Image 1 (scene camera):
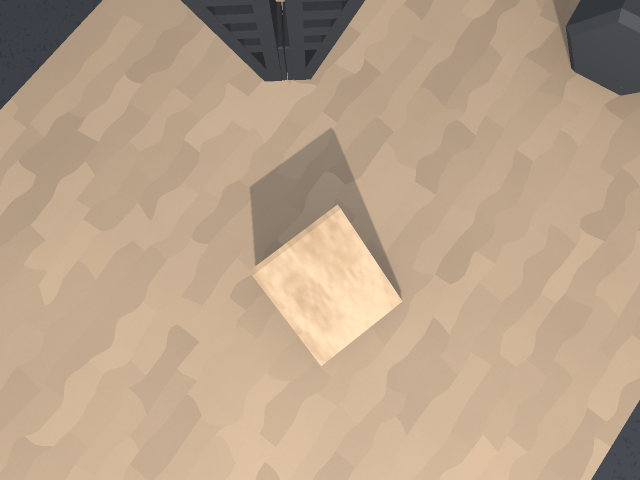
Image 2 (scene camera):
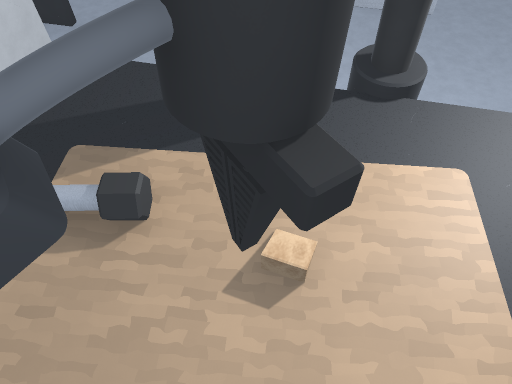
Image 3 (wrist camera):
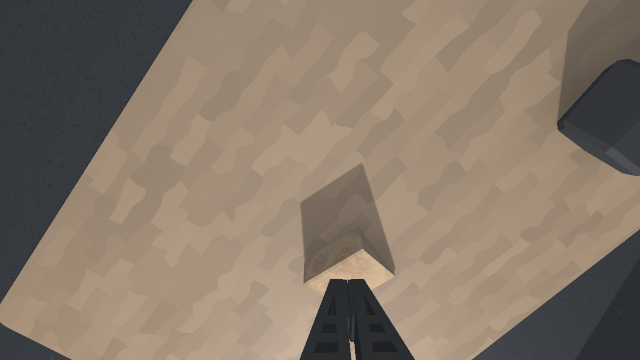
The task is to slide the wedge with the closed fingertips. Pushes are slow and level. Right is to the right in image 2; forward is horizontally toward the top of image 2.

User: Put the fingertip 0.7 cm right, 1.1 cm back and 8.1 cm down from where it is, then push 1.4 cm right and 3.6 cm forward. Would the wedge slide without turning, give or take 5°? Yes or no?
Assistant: No
